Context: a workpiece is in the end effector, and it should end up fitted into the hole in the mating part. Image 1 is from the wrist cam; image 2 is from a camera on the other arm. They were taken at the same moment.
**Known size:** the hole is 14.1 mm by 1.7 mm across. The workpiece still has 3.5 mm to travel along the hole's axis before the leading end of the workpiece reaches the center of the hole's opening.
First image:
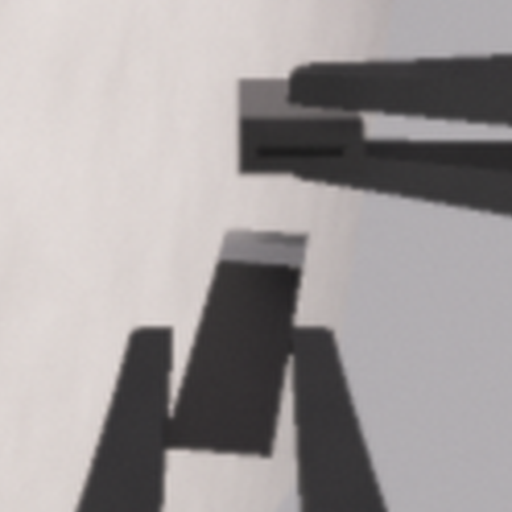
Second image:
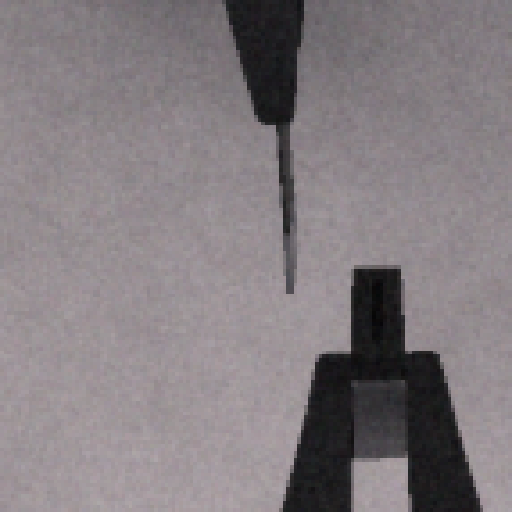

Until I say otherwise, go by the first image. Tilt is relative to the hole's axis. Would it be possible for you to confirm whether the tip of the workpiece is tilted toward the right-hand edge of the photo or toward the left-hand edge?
It is tilted toward the right-hand edge.
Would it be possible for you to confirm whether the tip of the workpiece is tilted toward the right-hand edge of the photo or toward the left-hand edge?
It is tilted toward the right-hand edge.
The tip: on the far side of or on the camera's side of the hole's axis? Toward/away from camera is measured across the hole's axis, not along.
far side
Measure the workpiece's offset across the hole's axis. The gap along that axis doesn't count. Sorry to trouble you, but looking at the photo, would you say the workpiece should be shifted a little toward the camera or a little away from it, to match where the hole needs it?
toward
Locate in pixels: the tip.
(267, 233)
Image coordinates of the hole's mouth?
(301, 152)
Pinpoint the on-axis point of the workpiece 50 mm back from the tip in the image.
(222, 427)
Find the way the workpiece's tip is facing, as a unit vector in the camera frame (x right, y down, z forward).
[0.13, -0.42, 0.90]
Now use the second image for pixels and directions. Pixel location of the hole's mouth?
(377, 309)
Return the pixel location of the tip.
(292, 270)
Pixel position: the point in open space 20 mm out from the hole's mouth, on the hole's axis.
(375, 201)
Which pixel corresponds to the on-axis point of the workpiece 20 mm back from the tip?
(284, 151)
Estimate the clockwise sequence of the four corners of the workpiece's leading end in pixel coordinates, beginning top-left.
(292, 248), (298, 248), (293, 293), (286, 293)
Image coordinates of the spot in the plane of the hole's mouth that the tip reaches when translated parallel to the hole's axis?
(294, 287)
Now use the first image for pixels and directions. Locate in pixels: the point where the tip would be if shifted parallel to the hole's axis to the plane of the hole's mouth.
(266, 223)
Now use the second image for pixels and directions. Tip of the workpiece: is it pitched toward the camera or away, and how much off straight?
Toward, 8°
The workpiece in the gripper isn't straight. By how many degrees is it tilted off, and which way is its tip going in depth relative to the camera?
8°, tip toward the camera
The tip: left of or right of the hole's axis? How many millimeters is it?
left, 13 mm
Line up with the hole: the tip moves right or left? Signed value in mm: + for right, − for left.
13
